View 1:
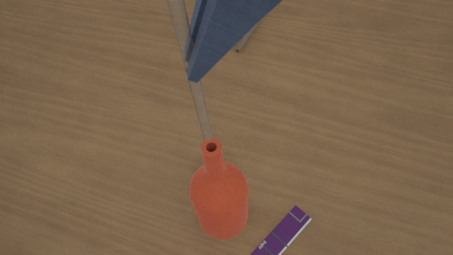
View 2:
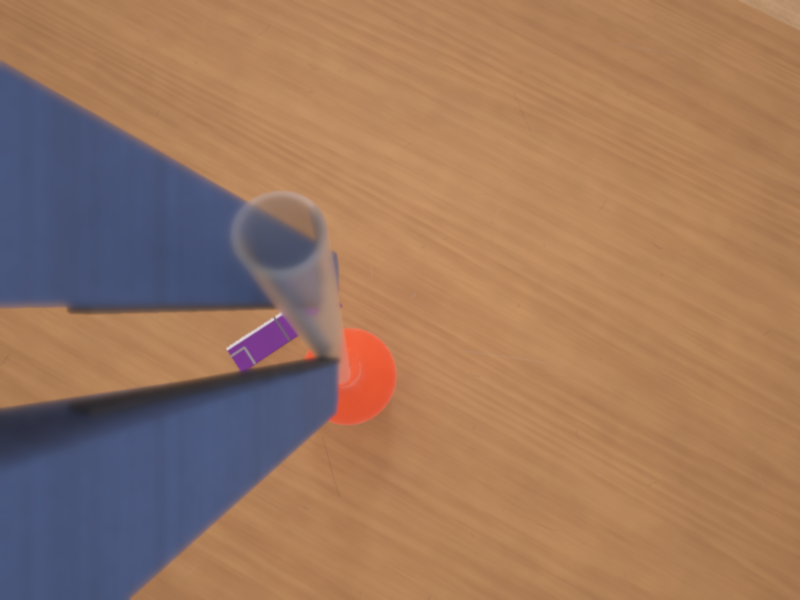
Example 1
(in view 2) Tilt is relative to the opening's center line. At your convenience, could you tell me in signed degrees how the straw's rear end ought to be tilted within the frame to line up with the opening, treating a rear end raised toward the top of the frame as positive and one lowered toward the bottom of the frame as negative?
-2.6°

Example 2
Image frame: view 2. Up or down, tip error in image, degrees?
Down 2.6°

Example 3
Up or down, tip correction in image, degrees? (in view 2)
Up 2.6°

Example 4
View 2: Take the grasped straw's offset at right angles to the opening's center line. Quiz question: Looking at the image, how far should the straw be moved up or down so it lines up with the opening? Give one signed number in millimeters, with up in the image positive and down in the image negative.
+3.0 mm

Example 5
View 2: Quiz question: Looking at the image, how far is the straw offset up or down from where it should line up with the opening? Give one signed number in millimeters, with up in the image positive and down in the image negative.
-3.0 mm

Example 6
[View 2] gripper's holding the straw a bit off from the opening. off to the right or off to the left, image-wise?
to the right

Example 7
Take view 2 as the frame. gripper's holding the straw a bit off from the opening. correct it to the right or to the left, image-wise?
to the left

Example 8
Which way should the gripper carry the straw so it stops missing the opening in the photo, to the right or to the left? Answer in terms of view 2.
It should carry it to the left.
